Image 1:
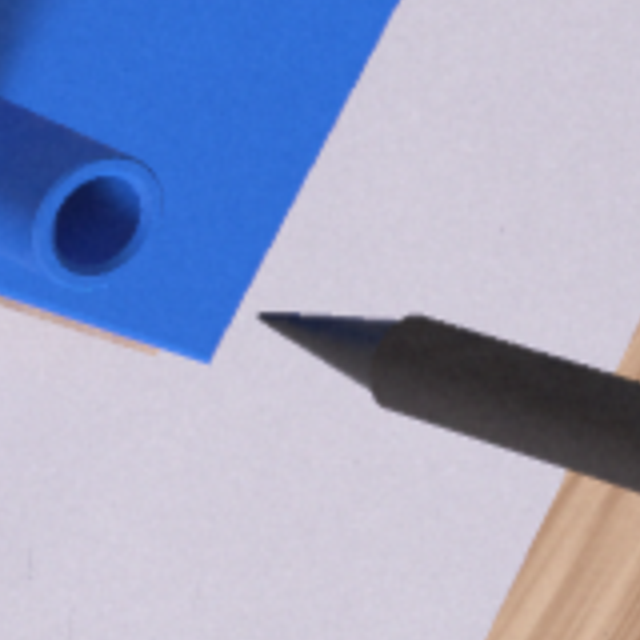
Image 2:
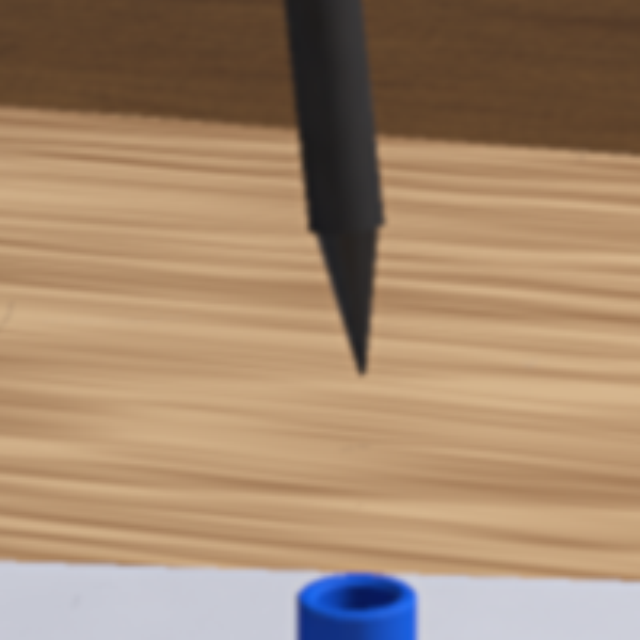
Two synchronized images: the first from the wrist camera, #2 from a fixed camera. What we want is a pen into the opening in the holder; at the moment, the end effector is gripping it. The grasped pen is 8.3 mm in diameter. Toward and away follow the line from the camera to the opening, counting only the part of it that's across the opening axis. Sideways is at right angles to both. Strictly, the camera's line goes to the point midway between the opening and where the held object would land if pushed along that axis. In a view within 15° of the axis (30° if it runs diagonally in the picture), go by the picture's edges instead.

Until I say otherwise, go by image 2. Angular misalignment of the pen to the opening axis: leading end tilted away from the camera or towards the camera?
towards
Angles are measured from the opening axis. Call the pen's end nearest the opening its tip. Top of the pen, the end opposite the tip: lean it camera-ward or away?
Camera-ward
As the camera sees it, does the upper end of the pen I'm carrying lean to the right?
No
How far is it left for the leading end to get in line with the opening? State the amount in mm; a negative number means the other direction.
+1.1
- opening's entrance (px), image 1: (102, 223)
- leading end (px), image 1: (260, 315)
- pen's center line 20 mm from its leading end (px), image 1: (442, 374)
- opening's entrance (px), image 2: (356, 593)
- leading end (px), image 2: (362, 374)
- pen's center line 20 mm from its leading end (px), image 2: (342, 190)
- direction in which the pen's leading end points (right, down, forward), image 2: [0.10, 0.99, 0.12]
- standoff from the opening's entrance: 25.2 mm
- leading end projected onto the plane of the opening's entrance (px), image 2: (366, 595)
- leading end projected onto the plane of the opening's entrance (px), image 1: (92, 232)
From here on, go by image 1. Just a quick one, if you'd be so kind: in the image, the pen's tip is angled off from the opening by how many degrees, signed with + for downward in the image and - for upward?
+7°
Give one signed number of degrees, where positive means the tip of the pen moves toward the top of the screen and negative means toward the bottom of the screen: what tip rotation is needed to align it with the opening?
7
